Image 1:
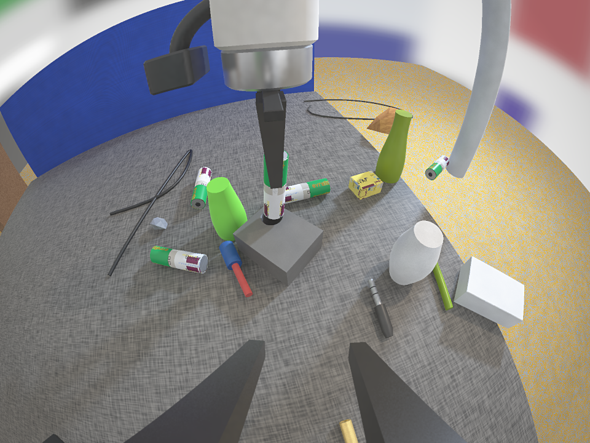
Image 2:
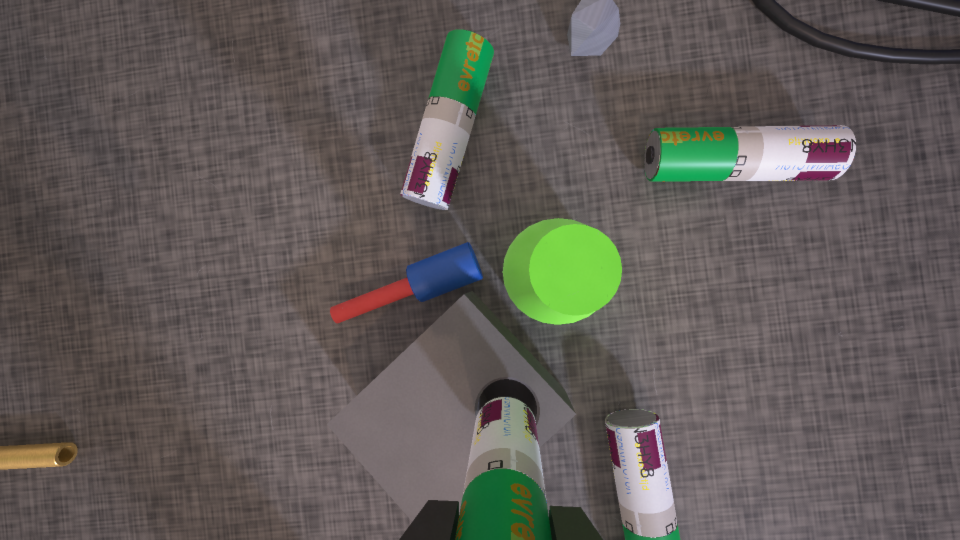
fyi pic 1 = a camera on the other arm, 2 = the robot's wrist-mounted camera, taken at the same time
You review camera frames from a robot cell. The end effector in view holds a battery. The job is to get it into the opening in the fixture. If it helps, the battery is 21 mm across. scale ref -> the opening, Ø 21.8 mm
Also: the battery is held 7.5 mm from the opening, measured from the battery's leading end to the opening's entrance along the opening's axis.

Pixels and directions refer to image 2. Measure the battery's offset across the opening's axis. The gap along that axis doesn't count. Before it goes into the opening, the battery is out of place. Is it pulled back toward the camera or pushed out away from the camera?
Pushed out

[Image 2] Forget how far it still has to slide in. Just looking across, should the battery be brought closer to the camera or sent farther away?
closer

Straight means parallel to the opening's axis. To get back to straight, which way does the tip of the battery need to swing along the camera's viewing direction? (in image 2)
Away from the camera

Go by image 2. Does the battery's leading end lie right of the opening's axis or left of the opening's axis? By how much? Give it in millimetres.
left, 0.3 mm

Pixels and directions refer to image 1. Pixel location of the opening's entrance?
[271, 216]

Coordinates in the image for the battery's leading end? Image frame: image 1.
[273, 212]

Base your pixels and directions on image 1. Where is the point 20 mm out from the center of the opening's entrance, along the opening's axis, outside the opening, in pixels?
[269, 203]

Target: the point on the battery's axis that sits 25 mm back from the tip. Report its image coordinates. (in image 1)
[274, 194]

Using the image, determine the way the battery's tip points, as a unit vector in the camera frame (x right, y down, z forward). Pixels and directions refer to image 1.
[-0.09, 0.66, 0.75]

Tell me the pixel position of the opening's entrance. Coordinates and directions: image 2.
[507, 409]

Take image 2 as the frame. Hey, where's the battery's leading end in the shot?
[505, 425]

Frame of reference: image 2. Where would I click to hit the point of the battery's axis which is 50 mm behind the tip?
[503, 534]

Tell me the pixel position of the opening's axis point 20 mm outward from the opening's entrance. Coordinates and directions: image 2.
[506, 430]

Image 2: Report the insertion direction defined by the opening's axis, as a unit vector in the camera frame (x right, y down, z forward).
[0.08, 0.01, 1.00]

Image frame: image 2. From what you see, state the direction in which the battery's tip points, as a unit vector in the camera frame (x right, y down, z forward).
[0.07, -0.10, 0.99]

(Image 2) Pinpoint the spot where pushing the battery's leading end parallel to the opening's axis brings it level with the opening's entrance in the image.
[505, 418]

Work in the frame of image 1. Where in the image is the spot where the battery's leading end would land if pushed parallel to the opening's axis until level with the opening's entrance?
[274, 216]
